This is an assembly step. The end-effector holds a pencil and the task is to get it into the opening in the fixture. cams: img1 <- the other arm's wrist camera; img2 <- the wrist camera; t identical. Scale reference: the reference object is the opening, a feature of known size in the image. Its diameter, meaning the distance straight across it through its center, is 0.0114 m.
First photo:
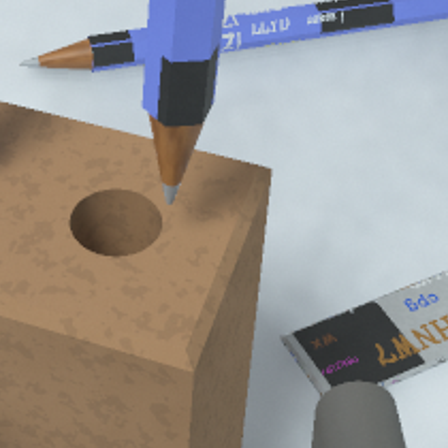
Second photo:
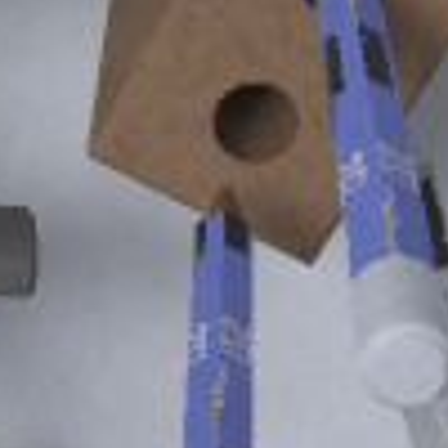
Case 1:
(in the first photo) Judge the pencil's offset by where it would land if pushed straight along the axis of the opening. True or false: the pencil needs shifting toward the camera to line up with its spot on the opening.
False

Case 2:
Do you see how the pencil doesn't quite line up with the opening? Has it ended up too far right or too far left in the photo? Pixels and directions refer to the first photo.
It's ended up too far right.

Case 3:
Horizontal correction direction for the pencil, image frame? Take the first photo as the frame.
left

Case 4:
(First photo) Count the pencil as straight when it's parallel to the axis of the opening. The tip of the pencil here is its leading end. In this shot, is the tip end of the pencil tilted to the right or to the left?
It's tilted to the left.

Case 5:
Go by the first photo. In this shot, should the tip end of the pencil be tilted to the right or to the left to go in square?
It should be tilted to the right.
